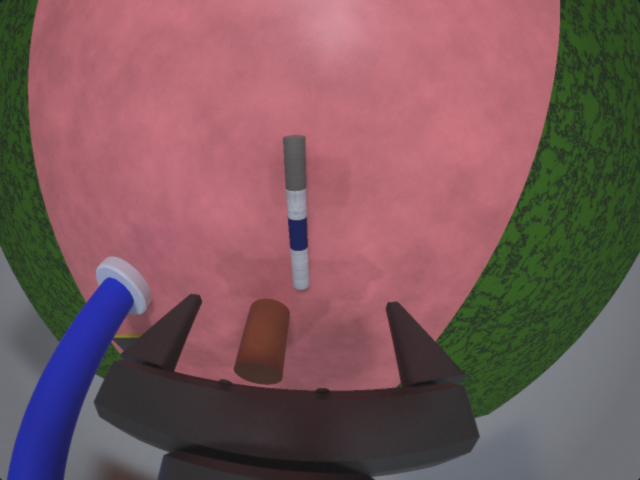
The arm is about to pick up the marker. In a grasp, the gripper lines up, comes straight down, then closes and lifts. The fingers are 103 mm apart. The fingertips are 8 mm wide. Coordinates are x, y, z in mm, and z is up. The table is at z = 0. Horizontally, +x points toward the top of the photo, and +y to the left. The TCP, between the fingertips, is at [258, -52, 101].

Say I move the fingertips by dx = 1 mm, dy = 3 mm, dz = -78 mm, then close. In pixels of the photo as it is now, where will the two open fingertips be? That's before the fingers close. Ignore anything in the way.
[233, 228] and [362, 231]

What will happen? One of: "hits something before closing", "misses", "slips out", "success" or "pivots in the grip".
misses

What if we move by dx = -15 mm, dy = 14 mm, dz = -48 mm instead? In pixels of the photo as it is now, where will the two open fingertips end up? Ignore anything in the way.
[213, 266] and [351, 271]

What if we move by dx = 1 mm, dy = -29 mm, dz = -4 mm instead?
[249, 296] and [432, 297]

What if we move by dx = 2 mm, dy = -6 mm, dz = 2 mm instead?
[208, 298] and [398, 304]

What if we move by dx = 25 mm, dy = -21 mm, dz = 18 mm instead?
[211, 291] and [446, 295]
